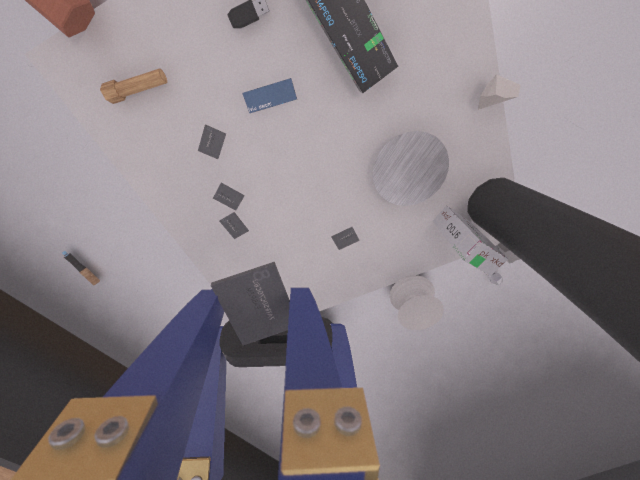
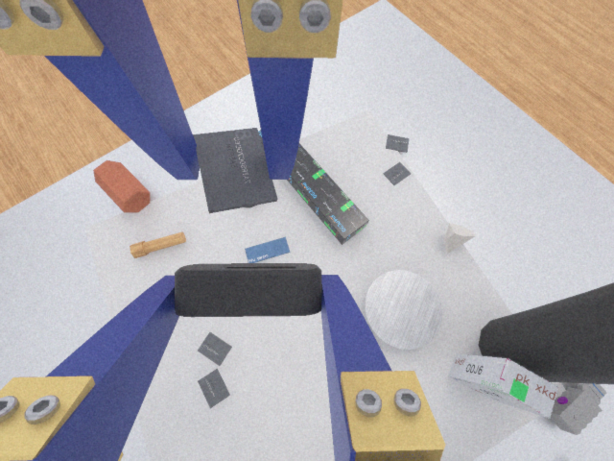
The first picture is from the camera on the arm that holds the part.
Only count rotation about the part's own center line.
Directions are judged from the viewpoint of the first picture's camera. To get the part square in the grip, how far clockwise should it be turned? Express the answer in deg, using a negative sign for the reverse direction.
9
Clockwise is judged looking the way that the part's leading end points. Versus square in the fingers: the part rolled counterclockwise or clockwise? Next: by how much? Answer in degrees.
9° counterclockwise
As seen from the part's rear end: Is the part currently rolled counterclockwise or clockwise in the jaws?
Counterclockwise
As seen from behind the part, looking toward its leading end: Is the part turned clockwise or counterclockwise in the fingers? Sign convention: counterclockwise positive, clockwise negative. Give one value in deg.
9
